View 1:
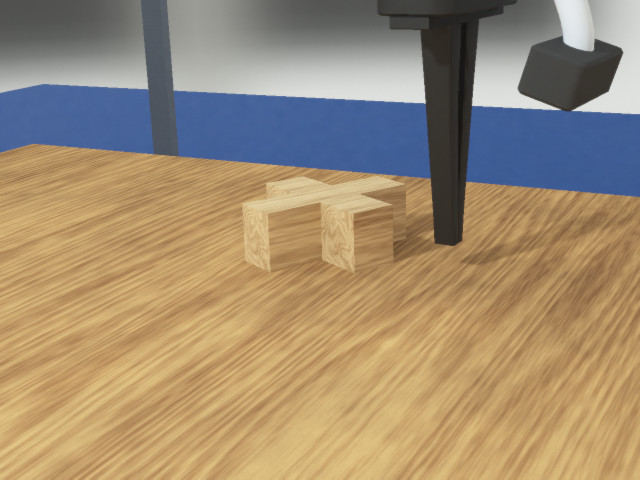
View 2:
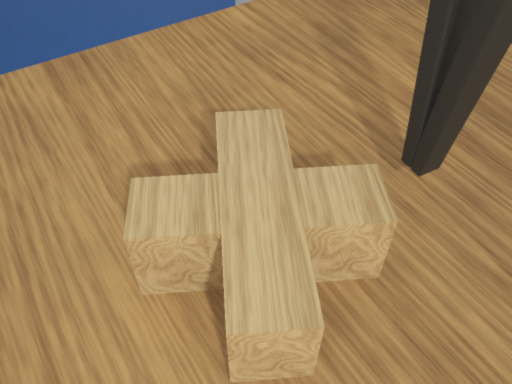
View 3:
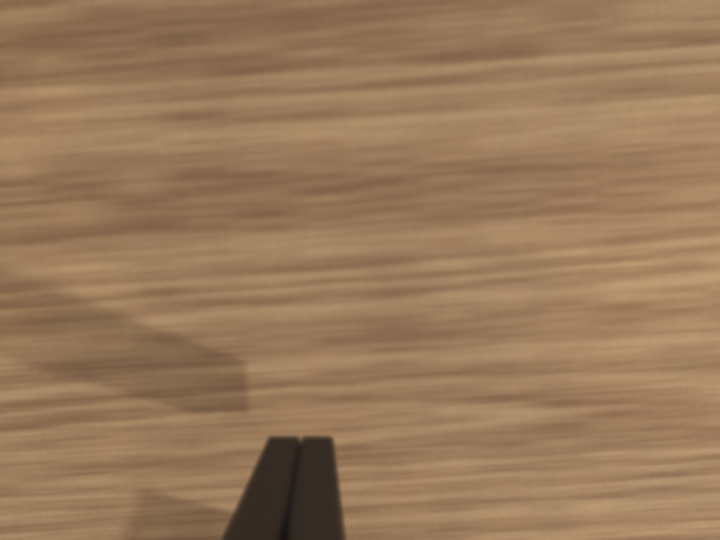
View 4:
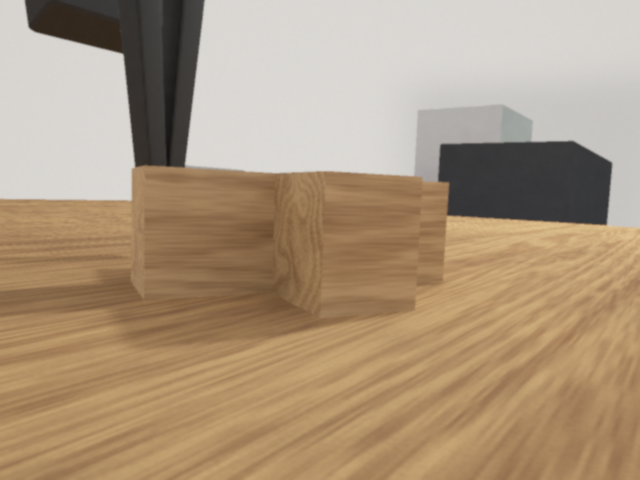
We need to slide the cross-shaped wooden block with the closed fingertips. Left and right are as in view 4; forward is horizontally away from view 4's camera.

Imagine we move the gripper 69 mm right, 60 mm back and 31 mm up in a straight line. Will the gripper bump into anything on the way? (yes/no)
yes
